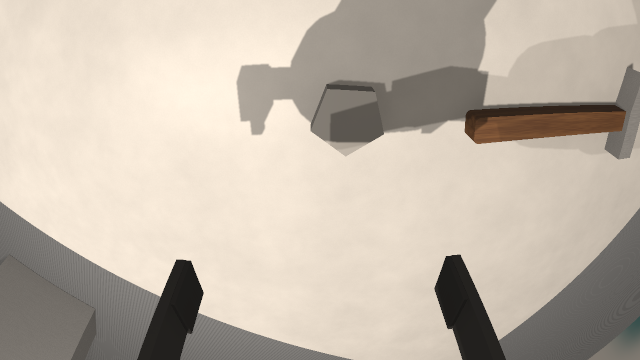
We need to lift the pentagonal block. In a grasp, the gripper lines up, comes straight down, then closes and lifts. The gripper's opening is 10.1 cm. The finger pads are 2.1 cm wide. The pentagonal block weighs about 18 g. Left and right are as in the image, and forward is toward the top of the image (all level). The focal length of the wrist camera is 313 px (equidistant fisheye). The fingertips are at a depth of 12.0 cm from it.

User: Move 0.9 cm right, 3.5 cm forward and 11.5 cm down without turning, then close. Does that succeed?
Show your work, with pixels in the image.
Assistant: Open fingertips: [253, 105] and [404, 104]
Their height above the table: 0.5 cm
Way in: clear.
The fingers overlap it by 0.8 cm from their tips.
Width at the pads: 4.3 cm
Once gripped, the pads press on it about 20° from head-on.
Weight: about 18 g
Center of mass: [347, 117], 0.9 cm horizontally from the middle of where it's gripped
The pads can hold that.
Answer: Yes.

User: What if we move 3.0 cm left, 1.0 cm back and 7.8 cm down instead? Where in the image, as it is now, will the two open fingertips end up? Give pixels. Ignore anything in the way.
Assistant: [193, 193] and [350, 191]

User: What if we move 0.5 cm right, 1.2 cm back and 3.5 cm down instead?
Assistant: [230, 242] and [423, 238]

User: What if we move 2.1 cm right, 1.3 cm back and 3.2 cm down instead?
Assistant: [260, 247] and [452, 241]

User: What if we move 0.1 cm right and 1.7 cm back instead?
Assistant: [209, 301] and [431, 297]

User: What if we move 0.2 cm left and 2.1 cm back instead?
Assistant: [205, 305] and [423, 302]

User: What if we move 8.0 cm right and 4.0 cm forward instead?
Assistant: [407, 198] and [605, 189]

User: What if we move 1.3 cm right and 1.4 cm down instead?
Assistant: [232, 254] and [455, 248]

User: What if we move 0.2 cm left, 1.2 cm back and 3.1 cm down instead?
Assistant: [216, 246] and [413, 243]
